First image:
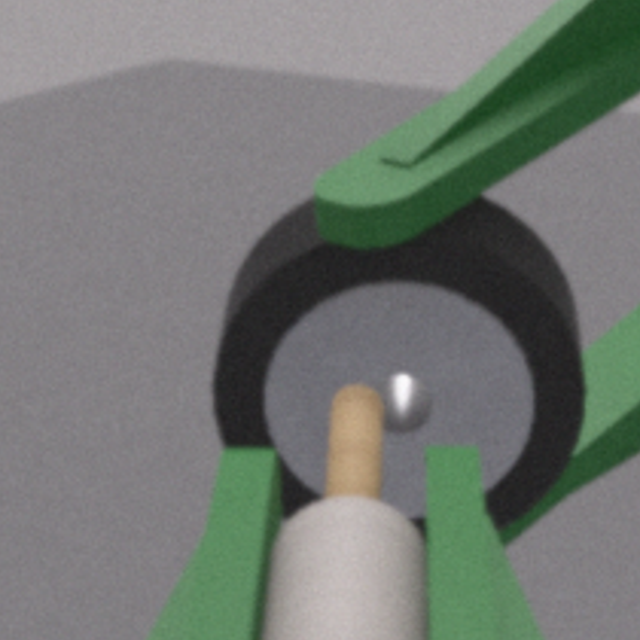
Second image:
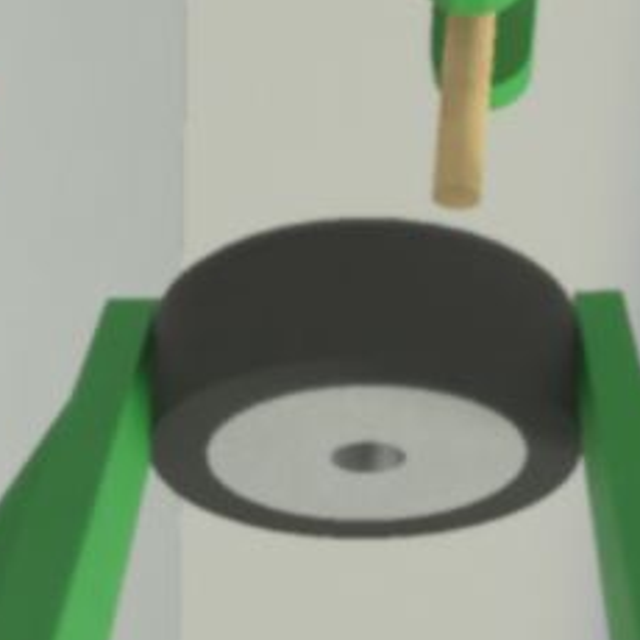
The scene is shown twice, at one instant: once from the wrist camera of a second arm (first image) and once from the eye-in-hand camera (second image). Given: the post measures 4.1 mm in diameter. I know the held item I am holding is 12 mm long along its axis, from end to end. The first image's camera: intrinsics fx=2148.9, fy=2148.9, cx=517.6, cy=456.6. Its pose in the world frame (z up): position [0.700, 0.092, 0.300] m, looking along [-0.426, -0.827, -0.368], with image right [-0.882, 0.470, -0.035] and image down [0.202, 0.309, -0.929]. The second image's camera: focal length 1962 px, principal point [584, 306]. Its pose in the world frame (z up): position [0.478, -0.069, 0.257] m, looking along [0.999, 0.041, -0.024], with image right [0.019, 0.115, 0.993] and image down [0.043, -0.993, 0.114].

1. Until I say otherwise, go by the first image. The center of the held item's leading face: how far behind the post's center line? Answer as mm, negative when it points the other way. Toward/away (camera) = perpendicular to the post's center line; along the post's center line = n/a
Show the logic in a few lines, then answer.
The first image: leading end at [399, 405], post at [357, 408]
The second image: leading end at [368, 319], post at [456, 197]
Let g be the gap along the axis, d the offset away from the first image's camera, and s the offset to the right in the first image
s ≈ 3.5 mm
In the first image it looks 0.4 mm out along the axis: 0.41 g - 0.91 d + 0.02 s = 0.4
In the second image it looks 10.0 mm out along the axis: 0.86 g + 0.08 d - 0.51 s = 10.0
Solving: g = 13.2 mm, d = 5.6 mm
So: 5.6
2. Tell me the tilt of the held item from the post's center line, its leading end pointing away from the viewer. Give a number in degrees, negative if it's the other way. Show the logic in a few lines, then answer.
Leading end at [399, 405]
10 mm back along its center line: [401, 350]
If it were straight, that would be at [399, 359]
The difference has a component of 9.5 px toward the viewer
At about 10.27 px/mm, that's 9.5 / 10.27 = 0.9 mm
Its back end leans asin(0.9 / 10) = 5° that way, so its leading end points away from the viewer
So: 5
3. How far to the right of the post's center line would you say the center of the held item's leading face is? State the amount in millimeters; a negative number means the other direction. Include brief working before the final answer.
Leading end at [399, 405], post at [357, 408]
Gap along the axis ≈ 13.2 mm
Pushed straight on, it lands at [399, 472]
Its miss has a component of 43.4 px to the right
Scale that way ≈ 12.59 px/mm
Offset = 43.4 / 12.59 = 3.4 mm
So: 3.4
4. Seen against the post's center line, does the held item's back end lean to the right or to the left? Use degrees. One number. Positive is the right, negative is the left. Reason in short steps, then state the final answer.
Leading end at [399, 405]
10 mm back along its center line: [401, 350]
If it were straight, that would be at [399, 359]
The difference has a component of 1.6 px to the right
At about 11.15 px/mm, that's 1.6 / 11.15 = 0.1 mm
Its back end leans asin(0.1 / 10) = 1° that way, so its leading end points to the left
So: 1
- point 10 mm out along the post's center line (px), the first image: [359, 358]
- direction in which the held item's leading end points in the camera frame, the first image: [0.03, 0.51, -0.86]
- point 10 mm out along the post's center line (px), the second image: [447, 305]
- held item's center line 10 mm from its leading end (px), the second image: [368, 436]
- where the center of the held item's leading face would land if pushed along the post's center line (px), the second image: [383, 175]
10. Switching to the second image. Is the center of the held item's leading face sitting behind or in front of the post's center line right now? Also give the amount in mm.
in front, 2.4 mm
